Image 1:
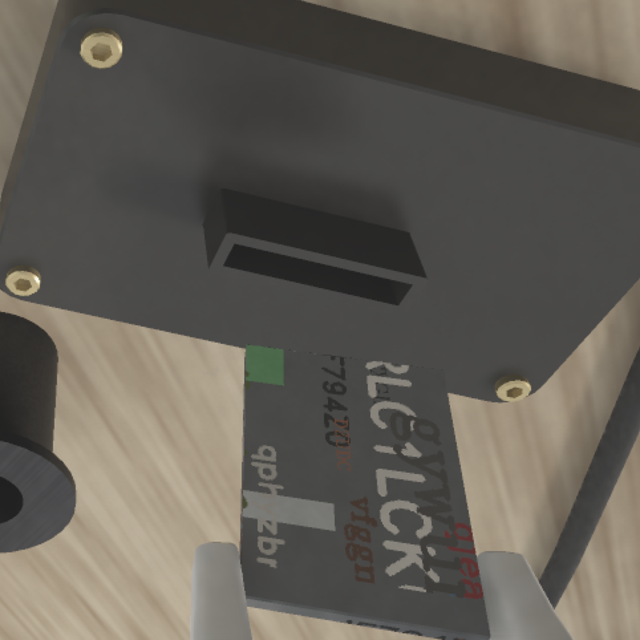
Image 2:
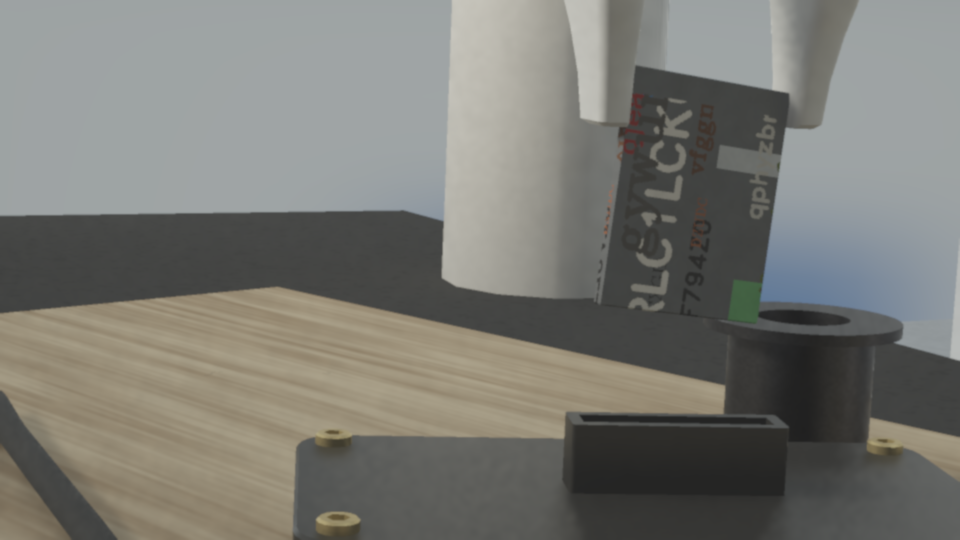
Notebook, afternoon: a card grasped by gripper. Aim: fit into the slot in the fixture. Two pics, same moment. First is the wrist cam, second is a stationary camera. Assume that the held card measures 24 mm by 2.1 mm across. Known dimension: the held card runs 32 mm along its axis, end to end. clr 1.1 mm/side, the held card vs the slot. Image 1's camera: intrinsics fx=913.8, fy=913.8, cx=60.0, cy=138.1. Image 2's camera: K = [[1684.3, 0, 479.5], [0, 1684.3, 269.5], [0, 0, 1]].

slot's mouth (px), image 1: (318, 275)
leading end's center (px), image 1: (342, 361)
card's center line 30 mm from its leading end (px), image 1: (359, 601)
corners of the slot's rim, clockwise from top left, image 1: (234, 243), (413, 284), (398, 305), (222, 265)
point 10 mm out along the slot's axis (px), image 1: (332, 330)
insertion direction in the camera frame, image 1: [0.04, -0.59, 0.81]
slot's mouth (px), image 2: (676, 419)
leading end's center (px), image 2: (676, 314)
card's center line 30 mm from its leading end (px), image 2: (708, 94)
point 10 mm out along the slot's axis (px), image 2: (680, 347)
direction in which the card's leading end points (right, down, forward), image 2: [-0.14, 0.99, 0.04]
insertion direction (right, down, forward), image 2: [-0.04, 0.99, 0.14]
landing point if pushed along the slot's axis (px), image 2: (670, 418)
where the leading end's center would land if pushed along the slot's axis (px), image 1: (320, 279)

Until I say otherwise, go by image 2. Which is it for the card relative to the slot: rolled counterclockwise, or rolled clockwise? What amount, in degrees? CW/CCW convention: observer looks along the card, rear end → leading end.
counterclockwise, 15.1 deg

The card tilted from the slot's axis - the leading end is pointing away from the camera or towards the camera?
towards

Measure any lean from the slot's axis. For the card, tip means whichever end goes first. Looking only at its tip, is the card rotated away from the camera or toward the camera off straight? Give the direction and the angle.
Toward the camera, 6.5°

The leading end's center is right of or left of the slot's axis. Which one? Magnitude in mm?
left, 0.8 mm

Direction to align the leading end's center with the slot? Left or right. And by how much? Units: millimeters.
right, 0.8 mm

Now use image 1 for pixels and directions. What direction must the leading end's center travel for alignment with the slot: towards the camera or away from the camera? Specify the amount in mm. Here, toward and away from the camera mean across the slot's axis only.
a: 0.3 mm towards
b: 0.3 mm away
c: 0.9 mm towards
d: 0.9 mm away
c

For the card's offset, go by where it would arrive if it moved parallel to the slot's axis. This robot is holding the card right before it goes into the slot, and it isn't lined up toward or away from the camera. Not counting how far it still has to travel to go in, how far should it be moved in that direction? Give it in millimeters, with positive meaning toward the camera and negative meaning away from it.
+0.9 mm
